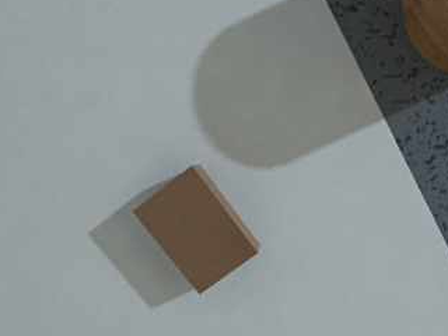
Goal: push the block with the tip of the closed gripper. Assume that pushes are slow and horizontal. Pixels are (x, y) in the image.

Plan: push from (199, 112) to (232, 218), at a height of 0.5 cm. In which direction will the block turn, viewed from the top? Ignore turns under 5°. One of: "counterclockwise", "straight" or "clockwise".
clockwise
